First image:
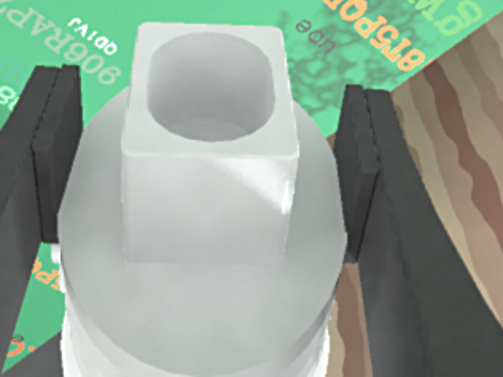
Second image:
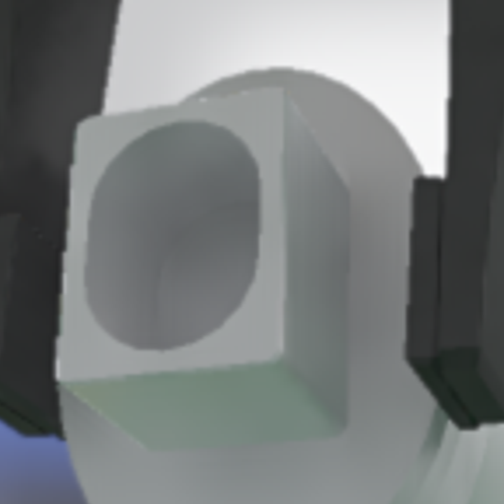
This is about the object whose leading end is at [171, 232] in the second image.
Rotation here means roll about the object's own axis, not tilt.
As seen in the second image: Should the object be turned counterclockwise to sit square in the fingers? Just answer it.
No
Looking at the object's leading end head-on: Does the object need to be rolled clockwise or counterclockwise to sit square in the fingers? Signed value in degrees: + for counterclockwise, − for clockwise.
-3
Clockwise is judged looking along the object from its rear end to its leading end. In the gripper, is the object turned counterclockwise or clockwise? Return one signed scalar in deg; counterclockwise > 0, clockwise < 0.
-3
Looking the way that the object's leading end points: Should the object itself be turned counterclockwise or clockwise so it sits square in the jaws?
Counterclockwise
